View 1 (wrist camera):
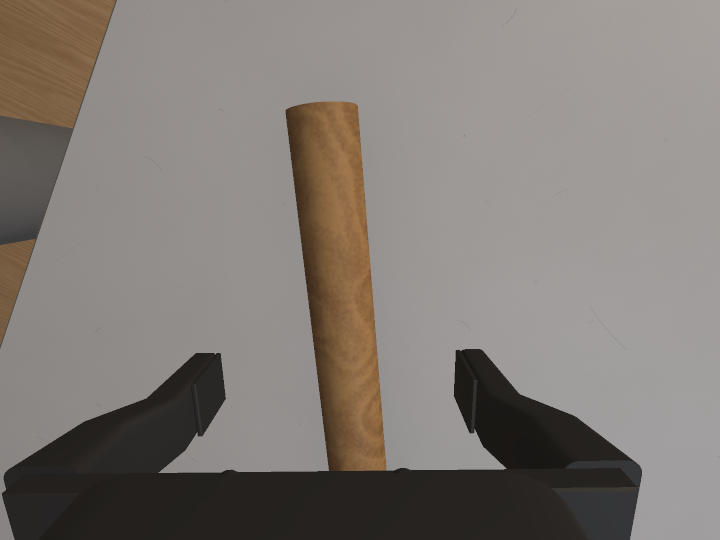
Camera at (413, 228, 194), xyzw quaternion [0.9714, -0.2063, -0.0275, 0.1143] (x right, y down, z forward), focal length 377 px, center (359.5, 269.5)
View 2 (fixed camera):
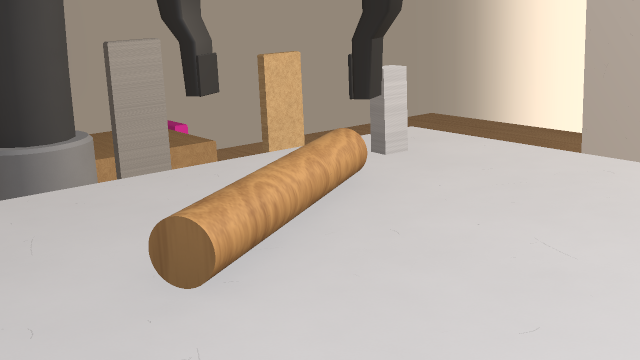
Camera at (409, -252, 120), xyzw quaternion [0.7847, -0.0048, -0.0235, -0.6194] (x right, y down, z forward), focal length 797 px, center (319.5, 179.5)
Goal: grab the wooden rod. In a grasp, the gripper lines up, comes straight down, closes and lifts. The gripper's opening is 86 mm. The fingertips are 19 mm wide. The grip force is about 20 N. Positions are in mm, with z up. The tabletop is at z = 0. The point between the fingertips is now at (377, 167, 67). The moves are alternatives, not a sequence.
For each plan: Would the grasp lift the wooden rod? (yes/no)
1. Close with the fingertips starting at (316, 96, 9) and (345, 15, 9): no
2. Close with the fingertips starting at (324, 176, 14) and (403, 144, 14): yes
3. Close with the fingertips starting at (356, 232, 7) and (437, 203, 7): yes
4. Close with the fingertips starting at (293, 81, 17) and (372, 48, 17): yes
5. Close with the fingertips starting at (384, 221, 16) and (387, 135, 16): no
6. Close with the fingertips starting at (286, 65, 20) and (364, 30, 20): no
